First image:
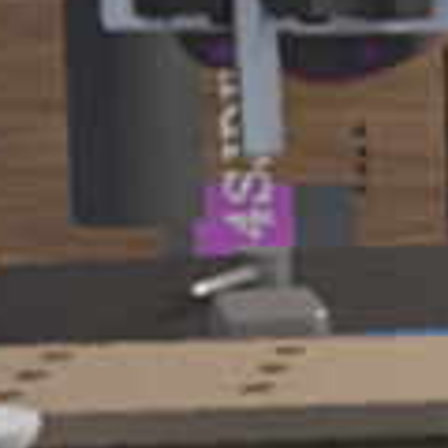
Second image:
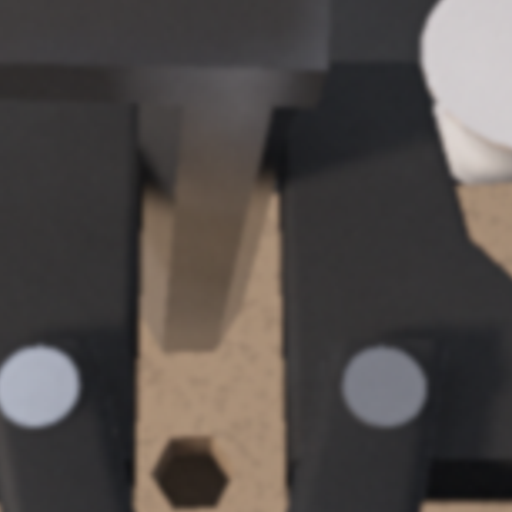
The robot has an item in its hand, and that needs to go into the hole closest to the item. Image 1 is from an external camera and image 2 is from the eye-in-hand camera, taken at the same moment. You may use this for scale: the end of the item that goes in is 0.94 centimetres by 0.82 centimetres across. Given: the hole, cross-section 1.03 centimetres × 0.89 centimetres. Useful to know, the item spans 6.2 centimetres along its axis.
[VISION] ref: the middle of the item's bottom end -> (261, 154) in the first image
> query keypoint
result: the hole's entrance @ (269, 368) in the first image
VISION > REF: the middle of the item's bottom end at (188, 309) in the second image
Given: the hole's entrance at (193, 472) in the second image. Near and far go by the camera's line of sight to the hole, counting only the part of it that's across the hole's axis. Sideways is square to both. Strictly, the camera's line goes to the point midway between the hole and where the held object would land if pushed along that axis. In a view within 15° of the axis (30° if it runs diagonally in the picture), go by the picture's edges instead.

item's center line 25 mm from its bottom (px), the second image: (201, 218)
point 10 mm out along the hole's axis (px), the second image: (192, 446)

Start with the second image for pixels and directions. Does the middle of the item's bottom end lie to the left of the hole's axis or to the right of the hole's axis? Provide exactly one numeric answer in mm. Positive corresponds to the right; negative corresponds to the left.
0
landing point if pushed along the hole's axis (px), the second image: (194, 470)

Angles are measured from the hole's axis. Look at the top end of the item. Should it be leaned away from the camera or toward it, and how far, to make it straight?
Away from the camera, 7 degrees

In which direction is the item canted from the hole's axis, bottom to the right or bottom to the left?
left

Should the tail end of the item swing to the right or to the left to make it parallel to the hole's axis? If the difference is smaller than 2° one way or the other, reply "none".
left
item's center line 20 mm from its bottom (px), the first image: (255, 66)
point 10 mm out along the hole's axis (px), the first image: (268, 325)
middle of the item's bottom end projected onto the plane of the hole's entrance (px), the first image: (269, 369)
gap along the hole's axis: 49 mm

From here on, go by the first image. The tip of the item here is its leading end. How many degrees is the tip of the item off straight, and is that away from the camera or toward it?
8°, toward the camera
